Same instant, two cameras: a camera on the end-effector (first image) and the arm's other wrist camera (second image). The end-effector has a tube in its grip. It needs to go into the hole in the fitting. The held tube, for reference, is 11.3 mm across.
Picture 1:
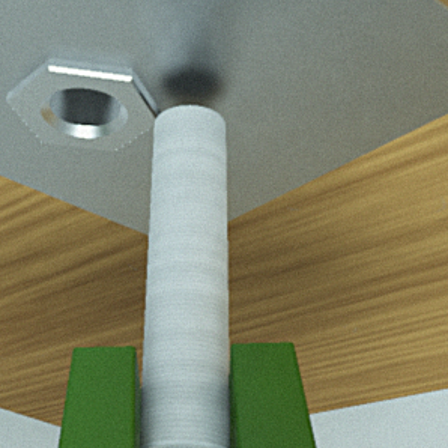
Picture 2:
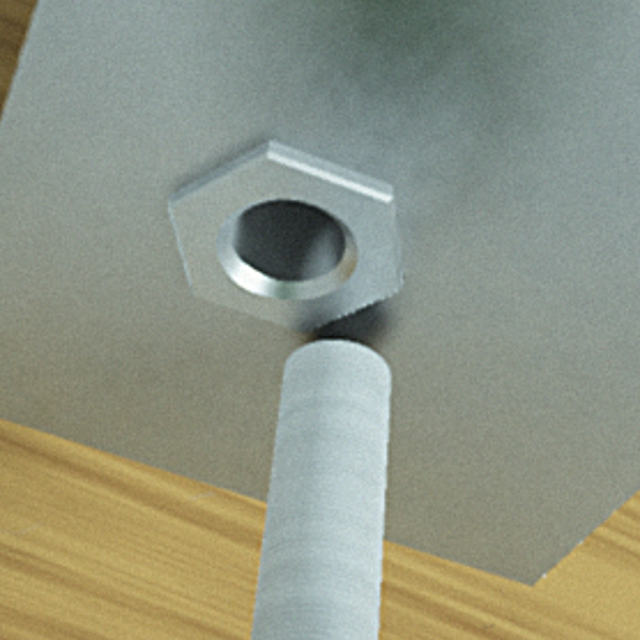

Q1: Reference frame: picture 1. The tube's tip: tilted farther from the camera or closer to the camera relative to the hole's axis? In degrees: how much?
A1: 0°
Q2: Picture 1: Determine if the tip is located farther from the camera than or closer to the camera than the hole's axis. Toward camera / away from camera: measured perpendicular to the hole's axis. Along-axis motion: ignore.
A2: closer
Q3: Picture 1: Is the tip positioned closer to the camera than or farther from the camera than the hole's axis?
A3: closer
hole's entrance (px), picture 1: [84, 113]
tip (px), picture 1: [190, 125]
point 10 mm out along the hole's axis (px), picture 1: [77, 167]
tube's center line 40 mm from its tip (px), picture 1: [185, 387]
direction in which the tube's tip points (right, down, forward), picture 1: [0.04, -0.77, 0.63]
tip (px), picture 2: [337, 375]
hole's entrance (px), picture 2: [286, 251]
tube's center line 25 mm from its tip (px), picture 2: [318, 587]
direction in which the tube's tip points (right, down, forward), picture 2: [0.11, -0.69, 0.72]
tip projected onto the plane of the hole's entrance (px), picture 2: [338, 361]
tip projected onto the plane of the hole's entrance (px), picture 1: [190, 115]
